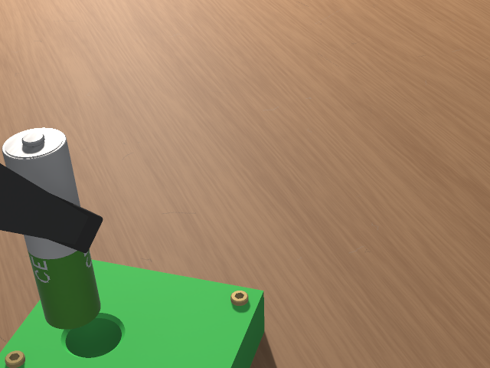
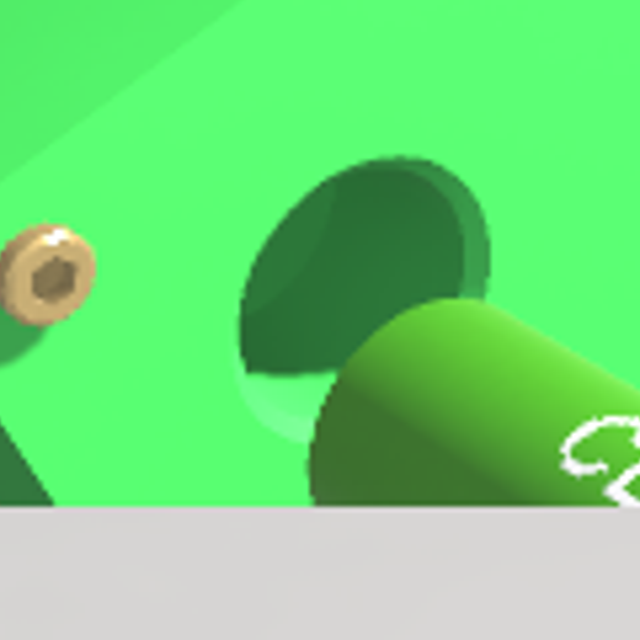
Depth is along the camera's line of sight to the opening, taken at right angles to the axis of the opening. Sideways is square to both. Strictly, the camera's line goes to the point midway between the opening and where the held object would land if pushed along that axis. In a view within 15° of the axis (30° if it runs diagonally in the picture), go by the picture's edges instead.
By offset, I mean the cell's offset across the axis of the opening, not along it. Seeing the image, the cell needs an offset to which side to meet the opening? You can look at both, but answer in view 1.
The right
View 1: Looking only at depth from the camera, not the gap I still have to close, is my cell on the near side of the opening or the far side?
It's on the near side.
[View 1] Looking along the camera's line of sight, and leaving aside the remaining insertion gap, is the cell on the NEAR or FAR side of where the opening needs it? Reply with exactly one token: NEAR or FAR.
NEAR
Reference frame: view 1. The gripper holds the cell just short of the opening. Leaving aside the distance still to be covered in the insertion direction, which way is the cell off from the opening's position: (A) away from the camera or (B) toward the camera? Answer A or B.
B
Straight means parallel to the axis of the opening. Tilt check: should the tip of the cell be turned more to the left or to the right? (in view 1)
left
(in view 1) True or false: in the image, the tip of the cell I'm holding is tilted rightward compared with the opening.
True
